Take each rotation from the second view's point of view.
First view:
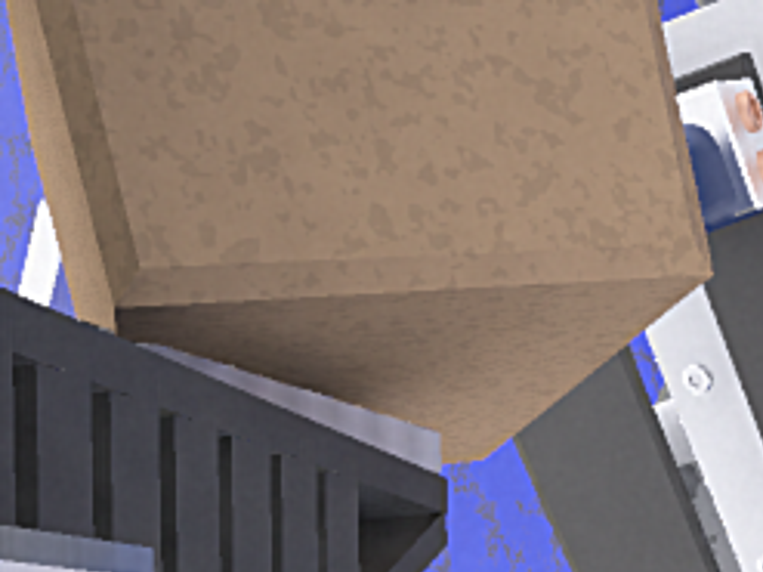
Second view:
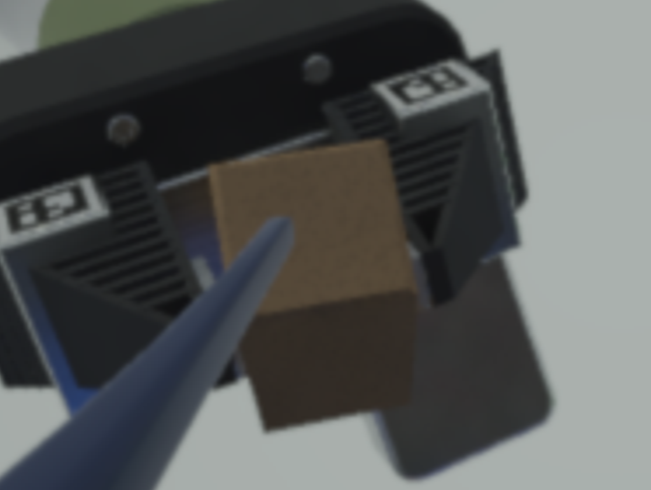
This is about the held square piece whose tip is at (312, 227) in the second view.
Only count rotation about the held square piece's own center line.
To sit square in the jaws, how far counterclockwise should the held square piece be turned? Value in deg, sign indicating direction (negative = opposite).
12

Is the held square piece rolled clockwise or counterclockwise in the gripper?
Clockwise
